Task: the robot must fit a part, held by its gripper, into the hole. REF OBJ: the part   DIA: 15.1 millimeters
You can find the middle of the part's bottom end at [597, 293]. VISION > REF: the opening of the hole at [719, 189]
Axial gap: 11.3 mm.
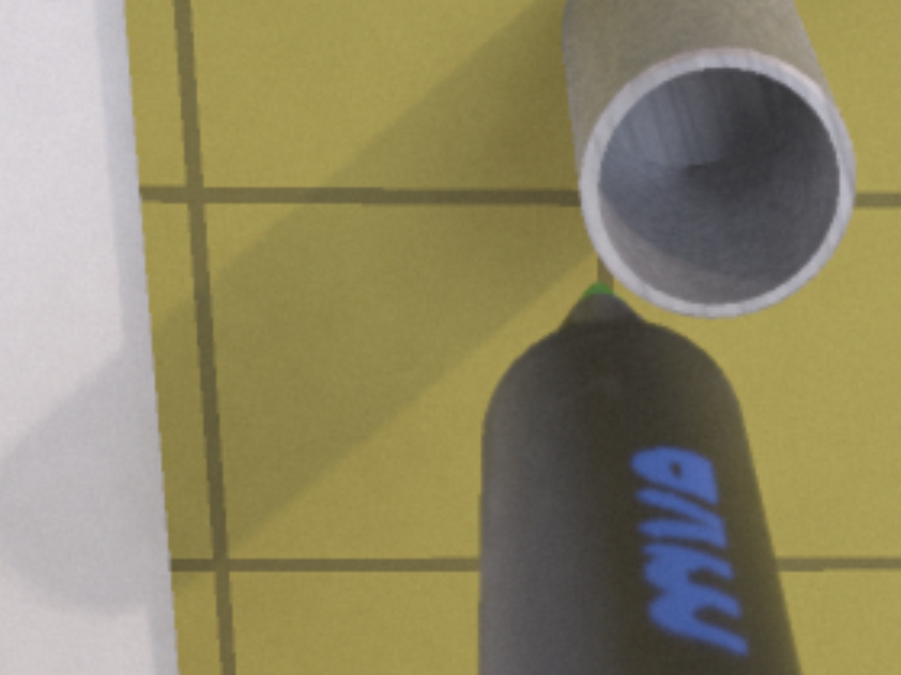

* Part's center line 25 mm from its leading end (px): [612, 432]
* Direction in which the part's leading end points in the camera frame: [-0.06, -0.50, 0.86]
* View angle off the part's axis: 18°
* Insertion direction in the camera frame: [-0.07, -0.54, 0.84]
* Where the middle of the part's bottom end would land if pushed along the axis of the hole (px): [590, 235]
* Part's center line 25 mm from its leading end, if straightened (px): [617, 448]
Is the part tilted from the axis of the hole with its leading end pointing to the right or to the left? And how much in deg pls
0°
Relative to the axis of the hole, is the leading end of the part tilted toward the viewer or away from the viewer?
Away
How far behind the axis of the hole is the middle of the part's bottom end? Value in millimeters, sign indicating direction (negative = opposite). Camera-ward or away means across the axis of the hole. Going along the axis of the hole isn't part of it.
1.4
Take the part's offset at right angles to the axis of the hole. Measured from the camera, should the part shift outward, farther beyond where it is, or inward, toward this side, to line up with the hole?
Inward
